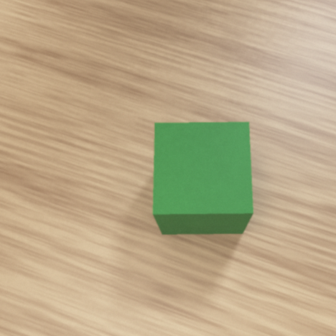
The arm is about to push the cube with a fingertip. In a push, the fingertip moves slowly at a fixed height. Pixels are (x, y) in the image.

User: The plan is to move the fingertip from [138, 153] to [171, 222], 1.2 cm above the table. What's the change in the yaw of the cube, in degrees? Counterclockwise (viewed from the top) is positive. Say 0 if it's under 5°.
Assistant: 14
